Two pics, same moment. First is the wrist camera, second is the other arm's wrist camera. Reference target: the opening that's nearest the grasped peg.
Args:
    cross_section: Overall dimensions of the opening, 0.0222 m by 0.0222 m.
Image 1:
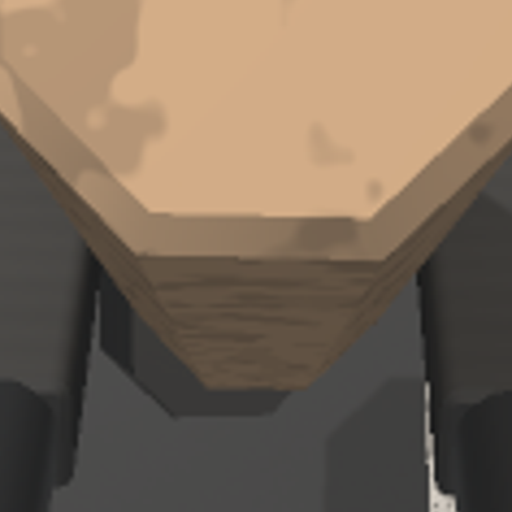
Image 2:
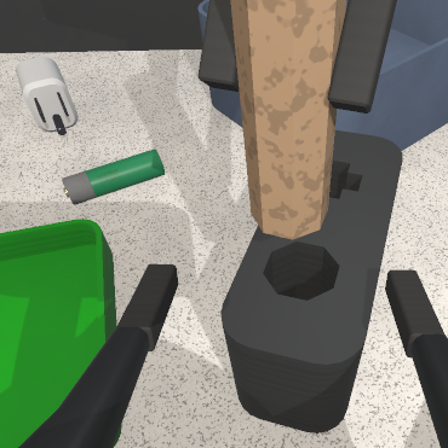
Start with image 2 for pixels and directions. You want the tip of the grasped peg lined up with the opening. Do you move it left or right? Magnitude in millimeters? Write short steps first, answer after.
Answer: Tip at (289, 215), opening at (301, 269)
Gap along the axis ≈ 22.0 mm
Pushed straight in, it lands at (289, 267)
Its miss has a component of 12.0 px left
Scale that way ≈ 3.23 px/mm
Offset = 12.0 / 3.23 = 3.7 mm
So: 3.7 mm right
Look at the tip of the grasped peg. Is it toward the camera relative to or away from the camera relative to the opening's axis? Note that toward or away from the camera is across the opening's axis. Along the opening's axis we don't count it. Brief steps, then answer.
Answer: Tip at (289, 215), opening at (301, 269)
Gap along the axis ≈ 22.0 mm
Pushed straight in, it lands at (289, 267)
Its miss has a component of 2.2 px away from the camera
Scale that way ≈ 2.47 px/mm
Offset = 2.2 / 2.47 = 0.9 mm
So: away
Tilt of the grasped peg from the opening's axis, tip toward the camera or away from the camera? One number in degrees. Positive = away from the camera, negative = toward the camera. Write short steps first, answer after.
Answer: Tip at (289, 215)
50 mm back along its center line: (288, 15)
If it were straight, that would be at (289, 15)
The difference has a component of 0.2 px toward the camera
At about 2.34 px/mm, that's 0.2 / 2.34 = 0.1 mm
Its back end leans asin(0.1 / 50) = 0° that way
So: 0
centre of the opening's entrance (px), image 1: (218, 297)
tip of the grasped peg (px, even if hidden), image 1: (259, 272)
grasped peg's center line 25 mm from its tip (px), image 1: (259, 235)
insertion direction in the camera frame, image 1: [0.01, 0.13, 0.99]
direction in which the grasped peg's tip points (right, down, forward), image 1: [0.00, 0.13, 0.99]
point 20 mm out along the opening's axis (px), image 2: (303, 222)
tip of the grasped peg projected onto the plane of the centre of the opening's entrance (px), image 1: (259, 295)
